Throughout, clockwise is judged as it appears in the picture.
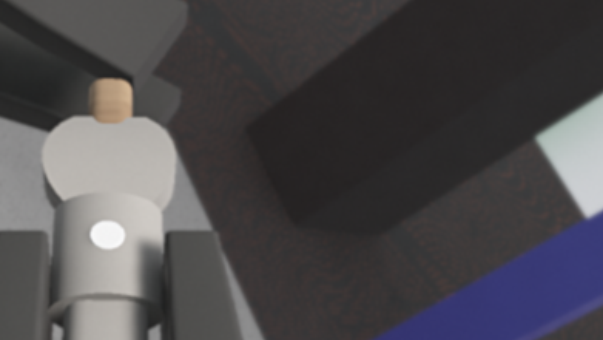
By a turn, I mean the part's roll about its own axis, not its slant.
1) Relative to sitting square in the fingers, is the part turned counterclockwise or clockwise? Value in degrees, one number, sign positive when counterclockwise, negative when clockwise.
0
